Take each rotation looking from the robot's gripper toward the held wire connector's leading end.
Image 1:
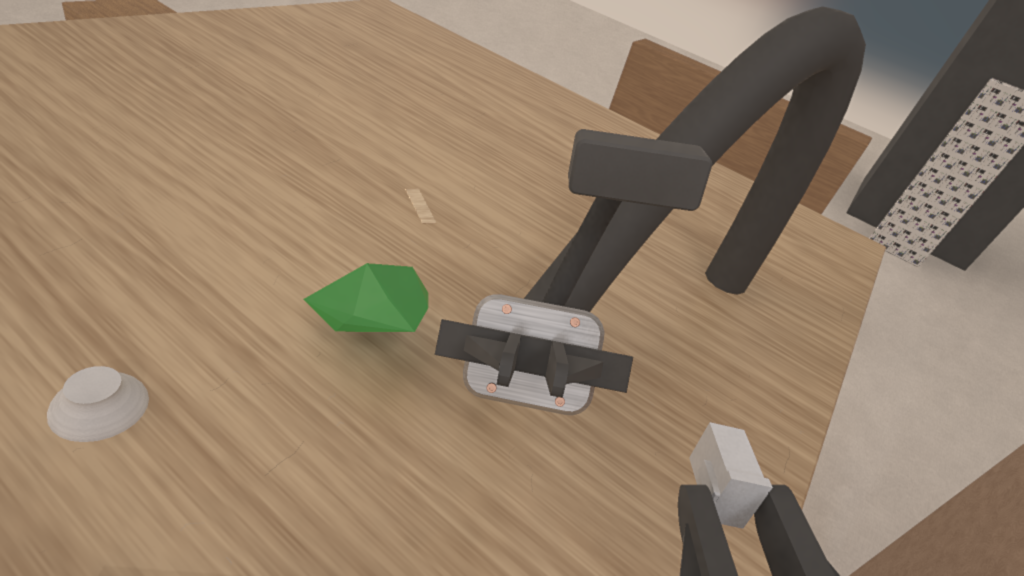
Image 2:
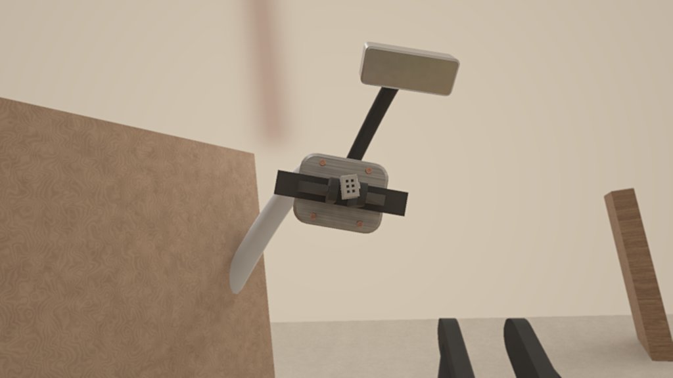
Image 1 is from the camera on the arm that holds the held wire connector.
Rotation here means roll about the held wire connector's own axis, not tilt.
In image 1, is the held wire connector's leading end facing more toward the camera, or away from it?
away
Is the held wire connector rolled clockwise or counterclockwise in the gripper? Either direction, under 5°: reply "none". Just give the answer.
clockwise
